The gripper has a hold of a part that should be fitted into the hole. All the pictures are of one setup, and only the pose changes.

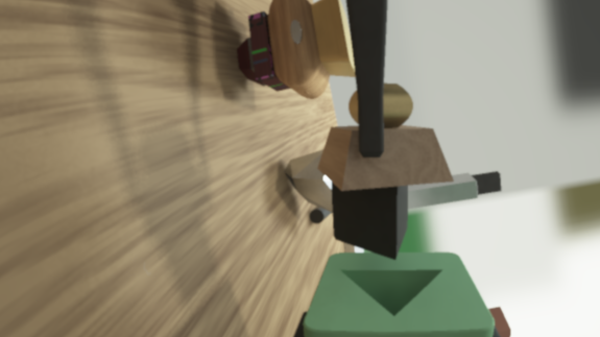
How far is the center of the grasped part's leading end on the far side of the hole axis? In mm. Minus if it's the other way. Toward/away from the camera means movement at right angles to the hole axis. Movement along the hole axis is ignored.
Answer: 19

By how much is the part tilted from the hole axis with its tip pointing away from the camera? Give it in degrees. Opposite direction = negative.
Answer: 2

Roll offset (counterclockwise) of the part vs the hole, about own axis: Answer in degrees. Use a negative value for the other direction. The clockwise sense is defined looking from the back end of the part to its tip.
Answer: 20

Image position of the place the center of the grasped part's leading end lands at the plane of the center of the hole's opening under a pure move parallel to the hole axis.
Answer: (379, 263)

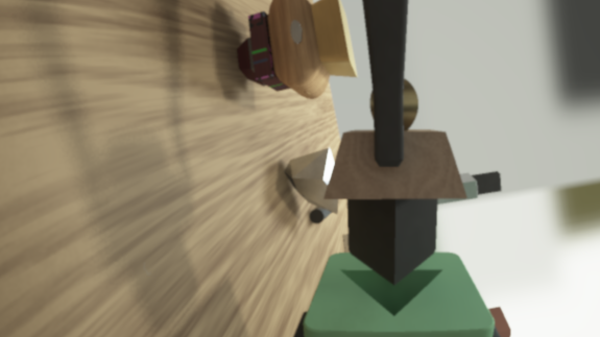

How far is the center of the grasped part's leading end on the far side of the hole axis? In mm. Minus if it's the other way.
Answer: 0

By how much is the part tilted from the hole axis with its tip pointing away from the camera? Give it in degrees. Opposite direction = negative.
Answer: 0

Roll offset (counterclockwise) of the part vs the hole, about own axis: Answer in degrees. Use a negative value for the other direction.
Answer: 0

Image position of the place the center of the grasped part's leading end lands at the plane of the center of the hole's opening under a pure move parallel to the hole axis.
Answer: (392, 283)

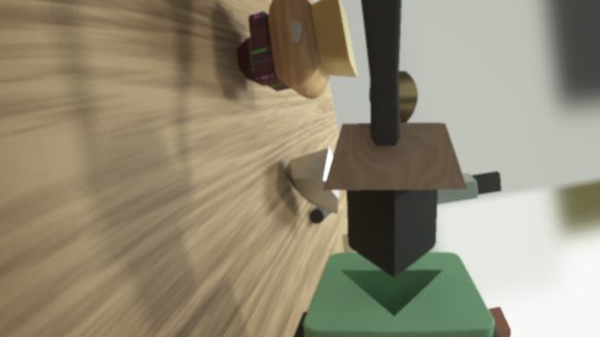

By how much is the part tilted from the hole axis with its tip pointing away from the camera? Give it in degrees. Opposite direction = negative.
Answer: 0

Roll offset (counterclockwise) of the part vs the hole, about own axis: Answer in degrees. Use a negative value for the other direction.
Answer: 0

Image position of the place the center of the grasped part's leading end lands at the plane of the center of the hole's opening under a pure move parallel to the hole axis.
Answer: (392, 283)

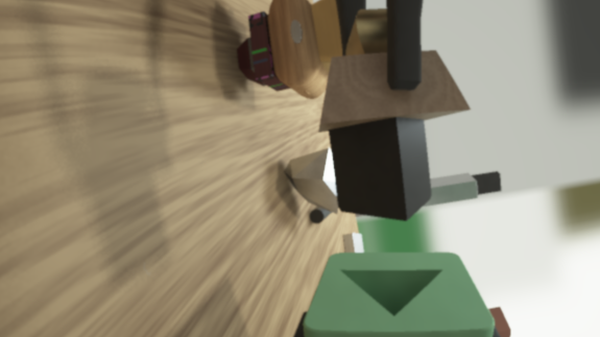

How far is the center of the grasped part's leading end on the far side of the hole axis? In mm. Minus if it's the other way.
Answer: -7

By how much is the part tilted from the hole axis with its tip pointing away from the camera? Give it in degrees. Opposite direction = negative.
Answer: -3

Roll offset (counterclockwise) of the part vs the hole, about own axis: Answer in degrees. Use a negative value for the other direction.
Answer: 11

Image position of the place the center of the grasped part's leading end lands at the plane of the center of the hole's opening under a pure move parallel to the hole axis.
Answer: (391, 291)
